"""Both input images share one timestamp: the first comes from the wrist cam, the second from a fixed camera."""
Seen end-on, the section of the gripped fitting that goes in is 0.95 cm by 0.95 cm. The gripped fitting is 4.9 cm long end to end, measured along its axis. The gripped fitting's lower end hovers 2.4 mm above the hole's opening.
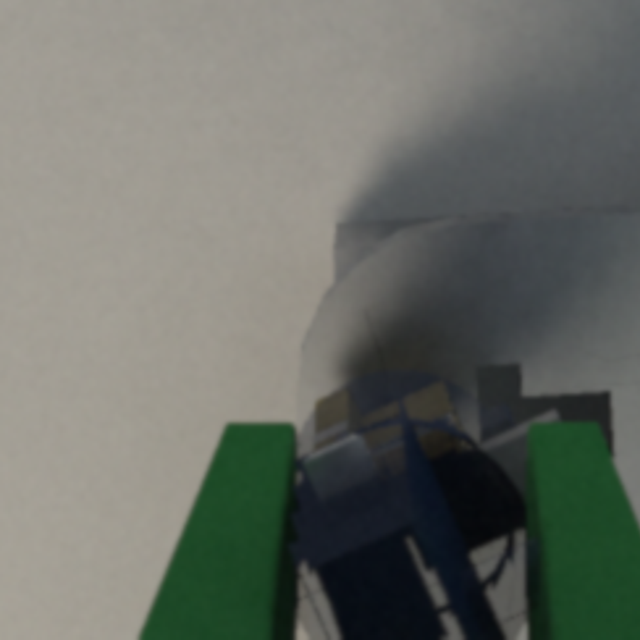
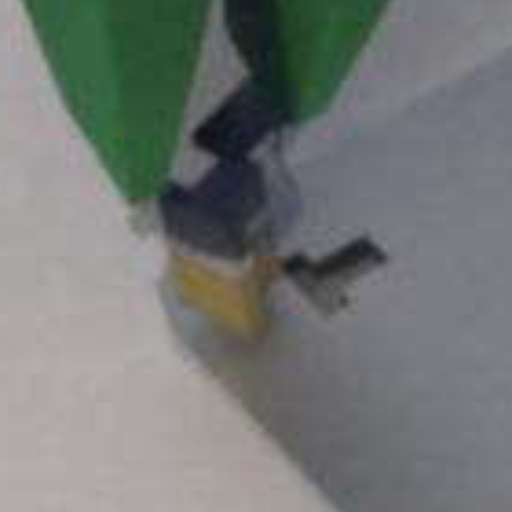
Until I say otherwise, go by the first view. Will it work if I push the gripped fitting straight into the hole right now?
Not yet. Roll the gripped fitting 20° clockwise, as seen from its back end. Shift the gripped fitting 11.4 mm right and 2.4 mm to the far side. Then slide it straight in.
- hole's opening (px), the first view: [546, 428]
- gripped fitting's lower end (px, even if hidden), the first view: [397, 429]
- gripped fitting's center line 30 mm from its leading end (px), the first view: [412, 573]
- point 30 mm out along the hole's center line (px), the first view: [585, 566]
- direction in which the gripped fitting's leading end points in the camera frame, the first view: [-0.04, 0.00, 1.00]
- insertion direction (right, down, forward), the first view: [-0.01, 0.00, 1.00]
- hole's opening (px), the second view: [338, 269]
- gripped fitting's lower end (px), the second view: [241, 296]
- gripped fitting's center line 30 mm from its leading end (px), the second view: [200, 93]
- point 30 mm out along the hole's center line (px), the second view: [299, 69]
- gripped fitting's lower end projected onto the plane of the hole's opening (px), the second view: [245, 311]
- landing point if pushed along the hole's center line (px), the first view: [396, 420]
